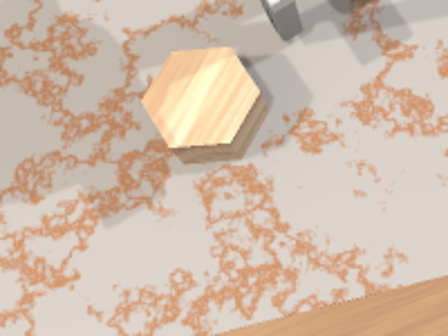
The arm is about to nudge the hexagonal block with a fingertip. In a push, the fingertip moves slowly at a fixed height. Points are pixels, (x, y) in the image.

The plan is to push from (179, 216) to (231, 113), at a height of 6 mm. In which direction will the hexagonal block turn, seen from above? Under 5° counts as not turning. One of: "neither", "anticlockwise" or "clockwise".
anticlockwise
